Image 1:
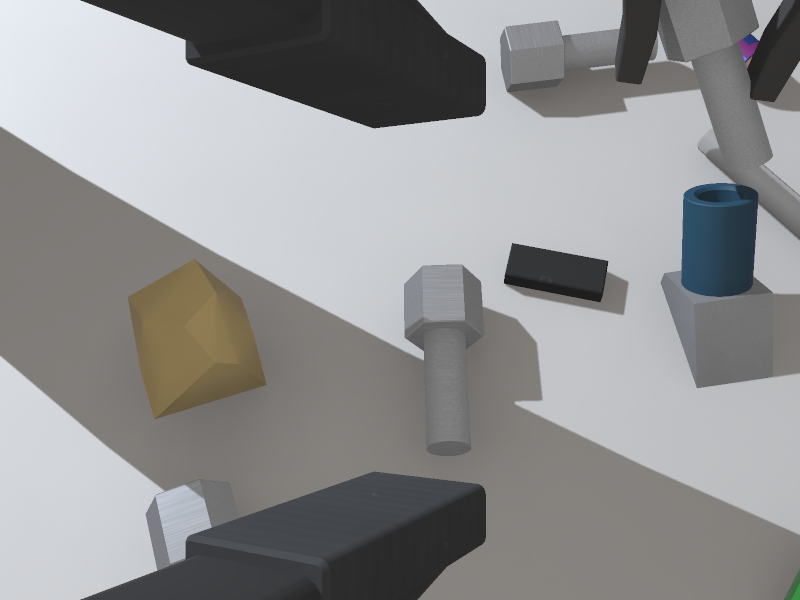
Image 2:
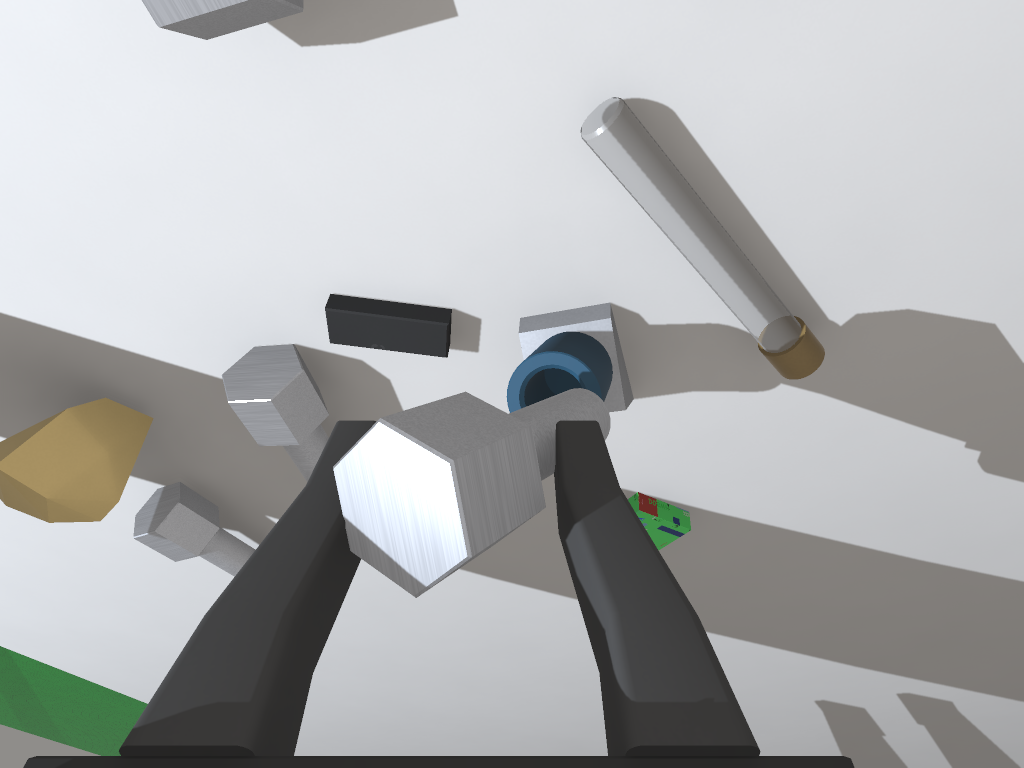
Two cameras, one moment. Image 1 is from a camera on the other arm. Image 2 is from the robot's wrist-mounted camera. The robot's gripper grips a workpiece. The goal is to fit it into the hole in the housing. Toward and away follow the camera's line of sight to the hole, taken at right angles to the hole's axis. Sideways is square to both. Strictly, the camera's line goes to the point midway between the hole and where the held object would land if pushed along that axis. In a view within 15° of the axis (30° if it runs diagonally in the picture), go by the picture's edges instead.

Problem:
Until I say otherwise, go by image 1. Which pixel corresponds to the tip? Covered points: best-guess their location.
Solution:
[749, 161]
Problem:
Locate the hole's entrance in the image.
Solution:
[720, 193]
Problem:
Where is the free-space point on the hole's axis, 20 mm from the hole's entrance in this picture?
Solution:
[722, 141]
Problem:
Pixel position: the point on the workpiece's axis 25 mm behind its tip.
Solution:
[729, 98]
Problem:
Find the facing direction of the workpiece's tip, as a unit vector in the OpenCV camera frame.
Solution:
[0.42, 0.85, 0.33]
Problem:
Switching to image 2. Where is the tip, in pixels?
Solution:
[580, 419]
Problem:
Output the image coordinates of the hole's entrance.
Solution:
[553, 399]
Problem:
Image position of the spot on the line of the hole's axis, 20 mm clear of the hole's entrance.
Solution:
[539, 419]
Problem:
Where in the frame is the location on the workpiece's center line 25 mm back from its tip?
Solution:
[532, 443]
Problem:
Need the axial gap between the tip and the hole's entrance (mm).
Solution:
12.1 mm
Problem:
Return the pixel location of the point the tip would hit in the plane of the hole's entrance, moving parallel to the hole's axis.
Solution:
[586, 407]
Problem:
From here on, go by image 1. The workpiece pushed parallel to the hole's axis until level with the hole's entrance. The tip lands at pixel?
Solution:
[747, 193]
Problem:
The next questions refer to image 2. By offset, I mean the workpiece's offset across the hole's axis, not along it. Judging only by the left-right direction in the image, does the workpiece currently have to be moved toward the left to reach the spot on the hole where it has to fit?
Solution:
Yes
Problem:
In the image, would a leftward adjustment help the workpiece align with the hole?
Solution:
Yes
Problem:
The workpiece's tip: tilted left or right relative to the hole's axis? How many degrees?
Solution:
right, 17°
